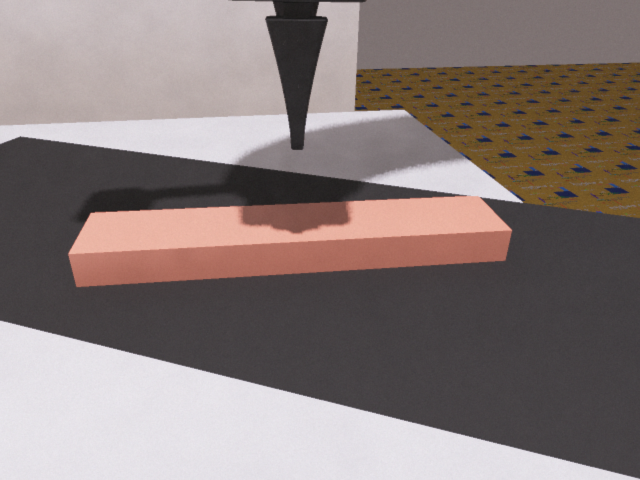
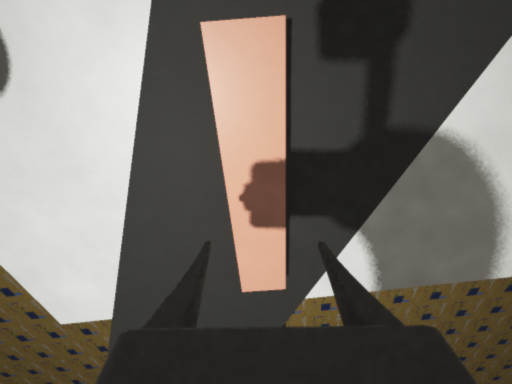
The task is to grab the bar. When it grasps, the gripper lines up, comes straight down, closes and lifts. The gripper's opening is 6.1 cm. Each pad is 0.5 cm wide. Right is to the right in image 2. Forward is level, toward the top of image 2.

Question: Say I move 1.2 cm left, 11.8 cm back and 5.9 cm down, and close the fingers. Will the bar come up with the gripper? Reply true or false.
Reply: false
